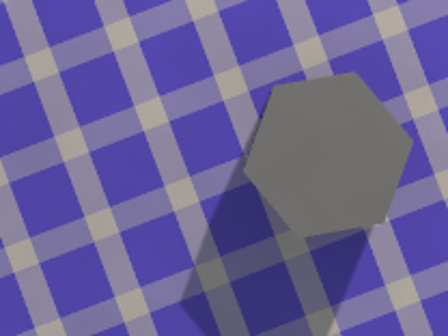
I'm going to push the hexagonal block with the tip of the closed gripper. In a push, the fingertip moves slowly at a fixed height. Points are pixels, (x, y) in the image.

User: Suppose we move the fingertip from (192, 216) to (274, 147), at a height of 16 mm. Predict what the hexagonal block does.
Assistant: It slides, and turns clockwise by about 25° (seen from above).
